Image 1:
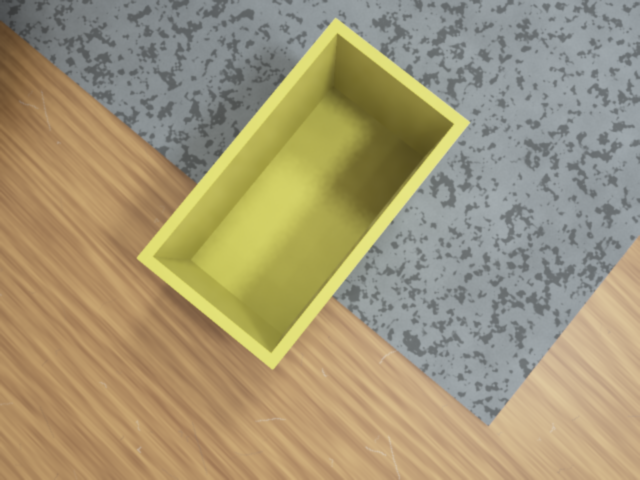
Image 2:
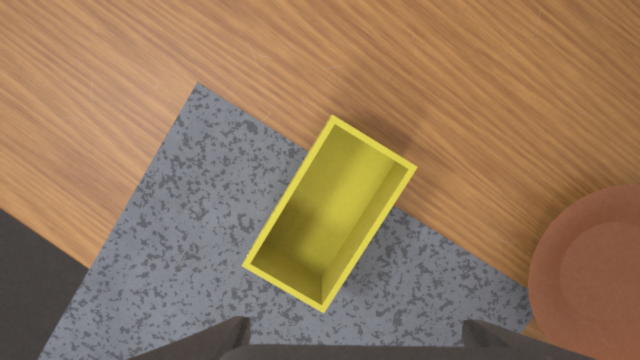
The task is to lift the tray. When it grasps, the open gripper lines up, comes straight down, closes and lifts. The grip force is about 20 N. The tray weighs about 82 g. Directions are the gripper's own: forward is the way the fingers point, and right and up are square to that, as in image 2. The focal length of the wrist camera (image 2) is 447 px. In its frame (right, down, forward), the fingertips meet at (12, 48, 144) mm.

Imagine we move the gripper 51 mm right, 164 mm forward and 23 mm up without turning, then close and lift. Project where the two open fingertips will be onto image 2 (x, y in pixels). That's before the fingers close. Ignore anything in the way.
(364, 182) and (464, 184)

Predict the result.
It's held firmly, and lifts cleanly.
